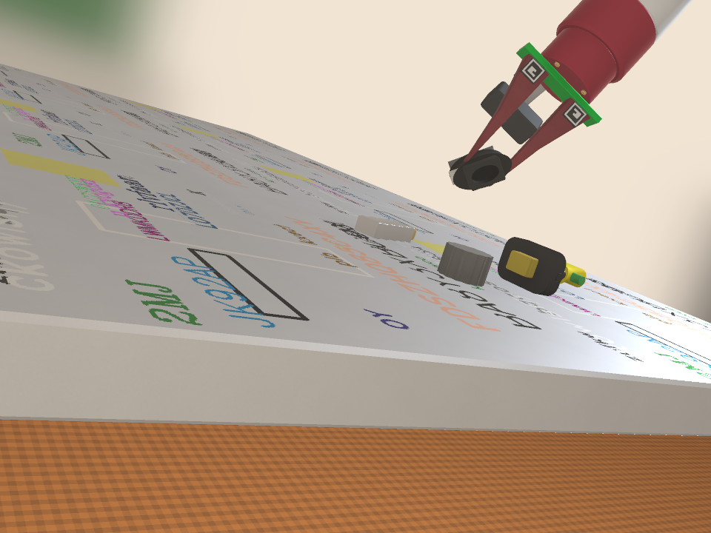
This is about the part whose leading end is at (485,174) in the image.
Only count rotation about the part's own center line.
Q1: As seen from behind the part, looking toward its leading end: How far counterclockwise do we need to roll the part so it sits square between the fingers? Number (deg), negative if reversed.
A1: -25.6
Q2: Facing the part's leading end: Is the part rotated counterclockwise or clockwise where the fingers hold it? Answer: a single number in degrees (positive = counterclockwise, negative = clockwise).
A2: -25.6
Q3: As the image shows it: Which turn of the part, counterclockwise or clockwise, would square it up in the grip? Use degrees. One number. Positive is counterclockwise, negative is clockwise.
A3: 25.6
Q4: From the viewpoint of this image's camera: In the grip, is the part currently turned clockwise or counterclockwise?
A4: clockwise
